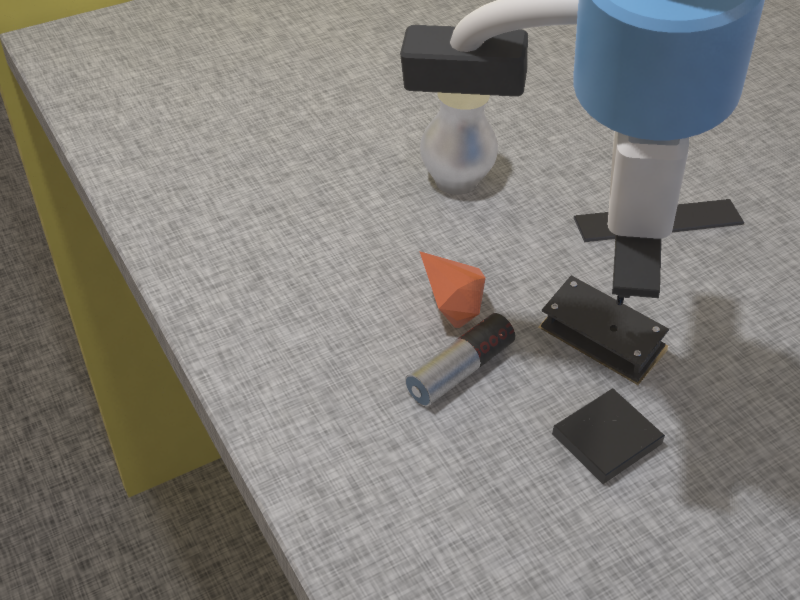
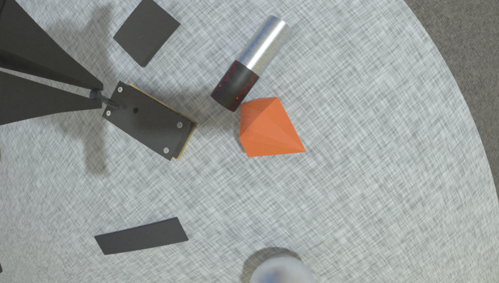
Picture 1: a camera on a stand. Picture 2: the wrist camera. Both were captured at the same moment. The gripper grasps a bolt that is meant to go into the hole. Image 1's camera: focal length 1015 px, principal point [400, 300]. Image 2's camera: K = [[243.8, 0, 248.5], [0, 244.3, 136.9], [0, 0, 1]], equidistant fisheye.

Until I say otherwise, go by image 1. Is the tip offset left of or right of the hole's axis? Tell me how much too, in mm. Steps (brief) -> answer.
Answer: Tip at [619, 302], hole at [613, 328]
Gap along the axis ≈ 26.0 mm
Pushed straight in, it lands at [615, 328]
Its miss has a component of 2.0 px right
Scale that way ≈ 1.77 px/mm
Offset = 2.0 / 1.77 = 1.1 mm
So: Right, 1.1 mm
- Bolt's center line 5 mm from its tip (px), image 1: [620, 298]
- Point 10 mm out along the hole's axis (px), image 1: [615, 318]
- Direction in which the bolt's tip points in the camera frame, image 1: [0.11, 0.45, 0.88]
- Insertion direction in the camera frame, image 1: [0.09, 0.58, 0.81]
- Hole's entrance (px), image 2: [135, 110]
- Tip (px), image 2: [116, 106]
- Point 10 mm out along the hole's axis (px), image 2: [129, 108]
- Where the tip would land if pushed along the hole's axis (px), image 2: [134, 110]
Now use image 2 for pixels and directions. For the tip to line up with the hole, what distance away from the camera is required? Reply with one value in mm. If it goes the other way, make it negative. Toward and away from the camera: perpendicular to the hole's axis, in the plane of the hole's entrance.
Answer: -1.1
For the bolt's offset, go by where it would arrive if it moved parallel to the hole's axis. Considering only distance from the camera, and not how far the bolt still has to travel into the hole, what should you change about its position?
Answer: Move it closer to the camera
